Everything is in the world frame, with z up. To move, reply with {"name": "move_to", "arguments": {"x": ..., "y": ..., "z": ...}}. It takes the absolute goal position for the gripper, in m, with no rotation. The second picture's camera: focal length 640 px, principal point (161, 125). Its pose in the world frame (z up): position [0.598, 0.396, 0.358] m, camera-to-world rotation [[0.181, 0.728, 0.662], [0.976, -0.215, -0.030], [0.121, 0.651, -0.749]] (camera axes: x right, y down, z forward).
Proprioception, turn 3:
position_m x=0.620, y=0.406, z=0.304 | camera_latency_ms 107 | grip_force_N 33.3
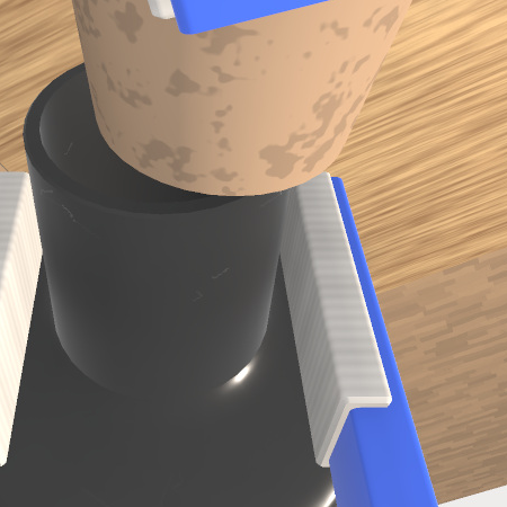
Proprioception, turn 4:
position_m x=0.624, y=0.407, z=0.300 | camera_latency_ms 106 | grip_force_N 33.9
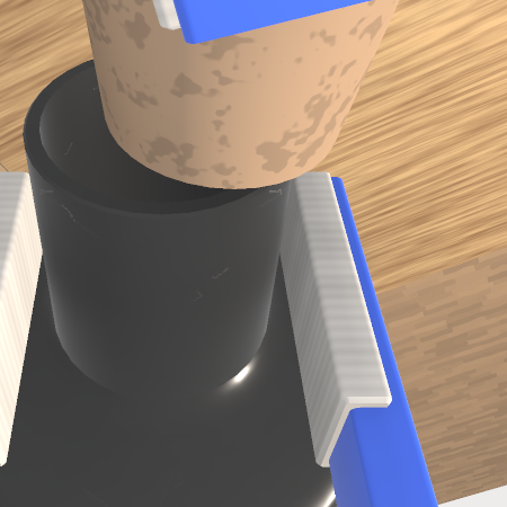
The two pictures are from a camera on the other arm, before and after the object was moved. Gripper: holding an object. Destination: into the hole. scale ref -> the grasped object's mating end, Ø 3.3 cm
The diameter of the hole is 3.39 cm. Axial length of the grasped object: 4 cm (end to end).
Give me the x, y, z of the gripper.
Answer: x=0.624, y=0.407, z=0.300
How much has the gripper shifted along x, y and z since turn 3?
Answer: x=0.004, y=0.001, z=-0.004
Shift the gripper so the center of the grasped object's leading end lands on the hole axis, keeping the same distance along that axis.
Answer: {"name": "move_to", "arguments": {"x": 0.623, "y": 0.401, "z": 0.289}}
